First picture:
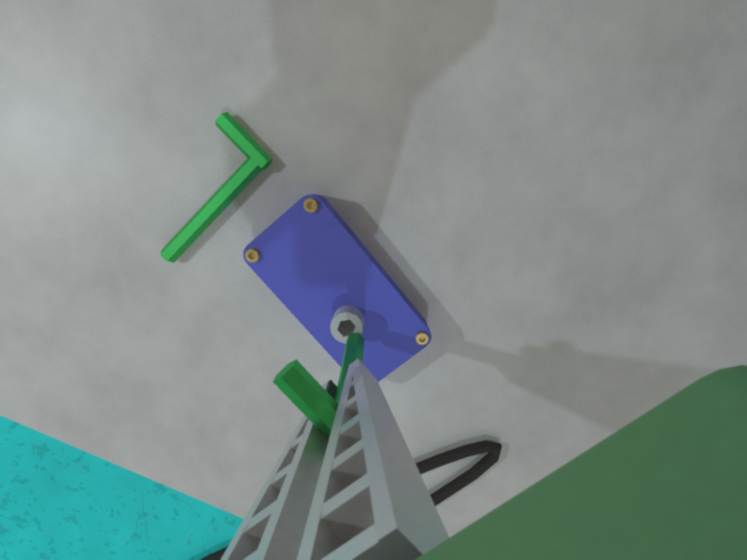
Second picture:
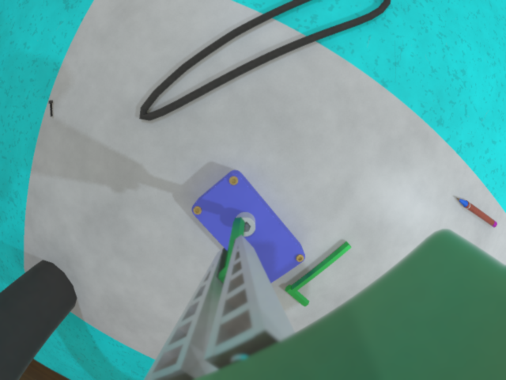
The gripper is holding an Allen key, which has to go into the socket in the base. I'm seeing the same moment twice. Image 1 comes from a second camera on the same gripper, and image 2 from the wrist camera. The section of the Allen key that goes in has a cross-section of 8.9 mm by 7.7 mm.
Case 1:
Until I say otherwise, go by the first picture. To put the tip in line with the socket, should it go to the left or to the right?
Left
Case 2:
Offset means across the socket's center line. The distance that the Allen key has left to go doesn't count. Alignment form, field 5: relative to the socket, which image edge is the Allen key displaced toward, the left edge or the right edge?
Right edge
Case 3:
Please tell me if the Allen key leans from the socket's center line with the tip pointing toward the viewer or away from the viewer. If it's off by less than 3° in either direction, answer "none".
none
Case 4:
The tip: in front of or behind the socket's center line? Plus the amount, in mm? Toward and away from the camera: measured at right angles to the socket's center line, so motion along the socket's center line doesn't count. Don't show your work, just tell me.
Behind, 4.3 mm
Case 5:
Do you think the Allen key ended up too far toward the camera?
No
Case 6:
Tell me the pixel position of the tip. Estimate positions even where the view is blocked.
(355, 340)
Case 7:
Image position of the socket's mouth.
(346, 328)
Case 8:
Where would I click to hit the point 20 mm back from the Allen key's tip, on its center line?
(352, 357)
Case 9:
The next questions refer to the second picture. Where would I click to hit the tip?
(238, 221)
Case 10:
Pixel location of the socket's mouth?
(244, 227)
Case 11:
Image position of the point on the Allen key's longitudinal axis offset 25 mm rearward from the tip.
(236, 236)
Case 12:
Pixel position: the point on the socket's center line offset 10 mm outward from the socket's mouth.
(244, 232)
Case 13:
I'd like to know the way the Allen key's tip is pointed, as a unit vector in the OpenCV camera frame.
[0.00, -0.24, 0.97]
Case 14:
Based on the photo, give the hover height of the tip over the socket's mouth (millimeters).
2.4 mm
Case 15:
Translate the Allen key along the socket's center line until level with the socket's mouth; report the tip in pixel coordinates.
(239, 220)
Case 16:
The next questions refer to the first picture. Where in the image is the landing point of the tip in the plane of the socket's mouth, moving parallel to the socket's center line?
(355, 338)
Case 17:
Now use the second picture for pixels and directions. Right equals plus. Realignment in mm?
4.8 mm
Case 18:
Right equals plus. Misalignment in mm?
-4.8 mm
